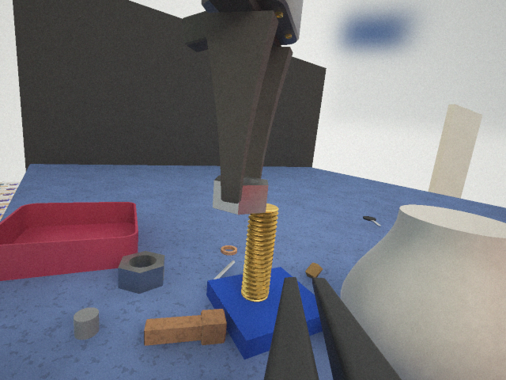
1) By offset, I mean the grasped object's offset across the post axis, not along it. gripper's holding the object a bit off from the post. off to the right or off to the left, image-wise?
to the left
